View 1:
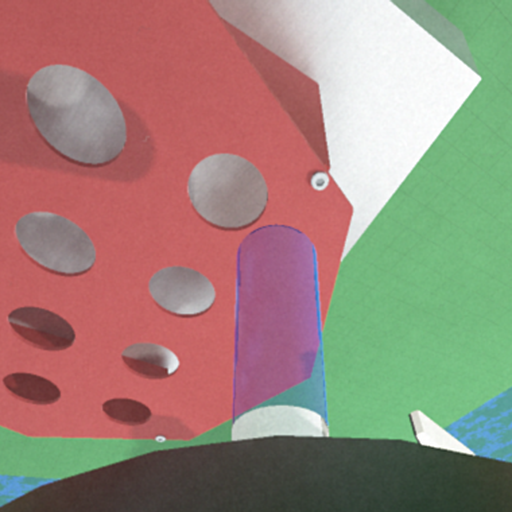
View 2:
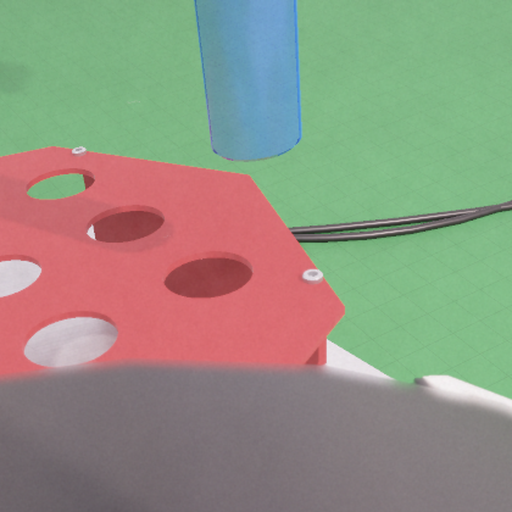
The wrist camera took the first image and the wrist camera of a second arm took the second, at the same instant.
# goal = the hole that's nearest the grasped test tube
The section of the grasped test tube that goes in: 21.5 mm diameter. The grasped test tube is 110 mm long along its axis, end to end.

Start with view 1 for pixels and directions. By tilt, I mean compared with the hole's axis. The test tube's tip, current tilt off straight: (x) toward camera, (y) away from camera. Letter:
x

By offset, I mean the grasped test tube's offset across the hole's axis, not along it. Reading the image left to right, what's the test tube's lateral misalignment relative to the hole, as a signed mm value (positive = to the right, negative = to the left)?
+13.5 mm

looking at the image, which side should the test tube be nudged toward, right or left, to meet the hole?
left

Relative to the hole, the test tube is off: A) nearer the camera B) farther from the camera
A
